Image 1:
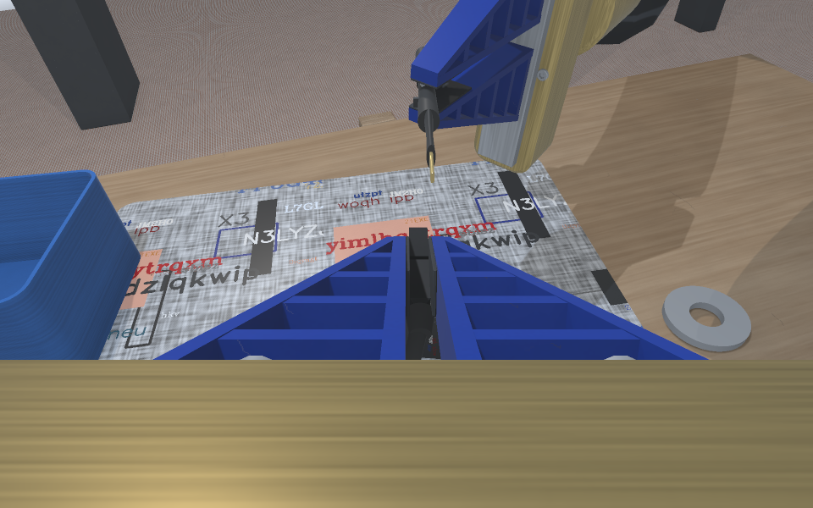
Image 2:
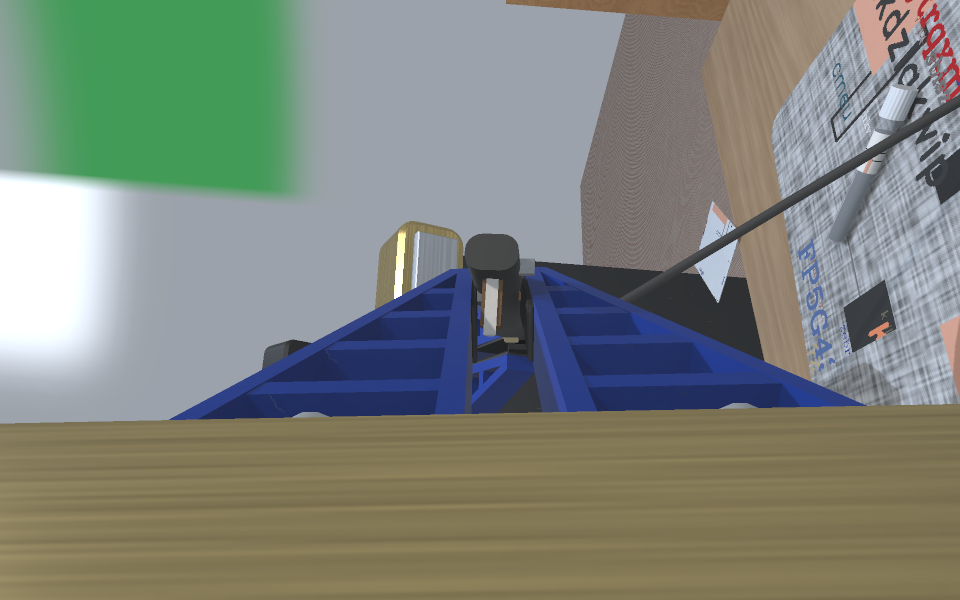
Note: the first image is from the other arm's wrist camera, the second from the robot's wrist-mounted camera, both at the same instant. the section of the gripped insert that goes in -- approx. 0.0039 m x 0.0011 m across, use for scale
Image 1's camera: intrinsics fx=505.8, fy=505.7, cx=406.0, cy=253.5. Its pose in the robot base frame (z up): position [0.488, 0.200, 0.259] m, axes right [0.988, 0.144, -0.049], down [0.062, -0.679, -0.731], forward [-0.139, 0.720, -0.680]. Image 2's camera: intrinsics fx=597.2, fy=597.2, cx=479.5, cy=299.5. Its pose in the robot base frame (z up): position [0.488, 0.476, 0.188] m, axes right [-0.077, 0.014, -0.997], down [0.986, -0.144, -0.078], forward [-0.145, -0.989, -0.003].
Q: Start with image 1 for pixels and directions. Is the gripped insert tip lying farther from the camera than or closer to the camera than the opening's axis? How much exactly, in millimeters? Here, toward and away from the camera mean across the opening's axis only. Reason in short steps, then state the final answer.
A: Image 1: tip at [432, 178], opening at [418, 238]
Image 2: tip at [511, 340], opening at [521, 342]
Let g be the gap along the axis, d the offset away from image 1's camera, and s the offset to the right in image 1
s ≈ 4.5 mm
In image 1 it looks 16.6 mm out along the axis: 0.69 g - 0.73 d + 0.02 s = 16.6
In image 2 it looks -2.6 mm across the axis (right is positive): 0.99 d + 0.17 s = -2.6
Solving: g = 20.3 mm, d = -3.4 mm
=> 3.4 mm closer
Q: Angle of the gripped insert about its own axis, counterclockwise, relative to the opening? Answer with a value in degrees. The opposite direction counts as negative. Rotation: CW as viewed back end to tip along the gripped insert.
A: -2
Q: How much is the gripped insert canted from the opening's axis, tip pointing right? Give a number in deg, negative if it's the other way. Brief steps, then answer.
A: Tip at [432, 178]
30 mm back along its center line: [428, 114]
If it were straight, that would be at [429, 121]
The difference has a component of 0.5 px left
At about 3.15 px/mm, that's 0.5 / 3.15 = 0.2 mm
Its back end leans asin(0.2 / 30) = 0° that way
=> 0
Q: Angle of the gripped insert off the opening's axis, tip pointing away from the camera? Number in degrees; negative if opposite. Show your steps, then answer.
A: Tip at [432, 178]
30 mm back along its center line: [428, 114]
If it were straight, that would be at [429, 121]
The difference has a component of 7.6 px closer to the camera
At about 2.82 px/mm, that's 7.6 / 2.82 = 2.7 mm
Its back end leans asin(2.7 / 30) = 5° that way, so its tip points farther from the camera
=> 5
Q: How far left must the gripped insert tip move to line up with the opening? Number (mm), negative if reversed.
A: 4.5
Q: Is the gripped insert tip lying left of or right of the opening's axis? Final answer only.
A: right
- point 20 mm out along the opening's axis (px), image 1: [416, 189]
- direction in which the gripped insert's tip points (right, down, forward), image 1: [0.01, 0.77, -0.64]
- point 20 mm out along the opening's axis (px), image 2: [525, 325]
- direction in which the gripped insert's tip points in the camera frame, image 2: [0.10, 0.30, 0.95]
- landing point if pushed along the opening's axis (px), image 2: [508, 355]
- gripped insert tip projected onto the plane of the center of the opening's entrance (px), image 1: [435, 227]
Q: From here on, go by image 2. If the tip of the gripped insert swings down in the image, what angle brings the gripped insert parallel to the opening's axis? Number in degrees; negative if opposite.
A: -1
